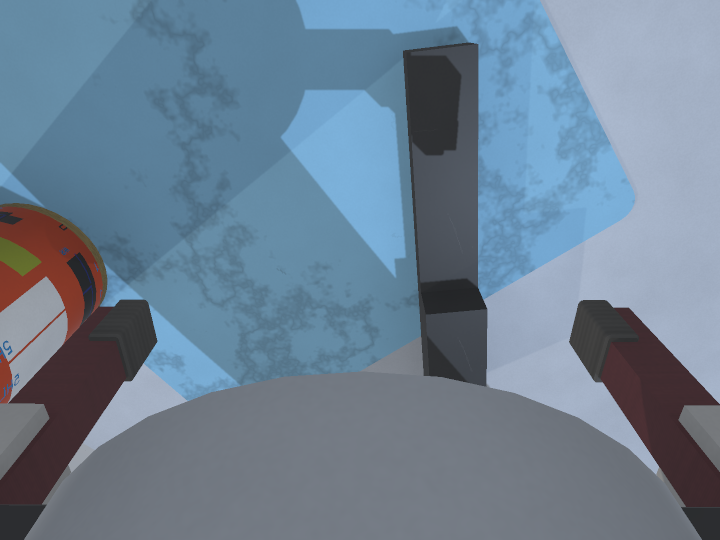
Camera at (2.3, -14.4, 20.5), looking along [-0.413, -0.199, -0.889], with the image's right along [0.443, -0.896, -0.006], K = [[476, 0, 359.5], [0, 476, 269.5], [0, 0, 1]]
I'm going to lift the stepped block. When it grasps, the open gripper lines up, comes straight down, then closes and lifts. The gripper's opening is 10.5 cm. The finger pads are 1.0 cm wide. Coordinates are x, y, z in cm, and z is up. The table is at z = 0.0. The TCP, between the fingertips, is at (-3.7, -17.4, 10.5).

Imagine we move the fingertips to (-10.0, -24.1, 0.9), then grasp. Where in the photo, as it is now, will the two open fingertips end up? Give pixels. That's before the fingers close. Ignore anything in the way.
(322, 358) and (526, 358)

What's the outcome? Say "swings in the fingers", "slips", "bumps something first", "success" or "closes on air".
success
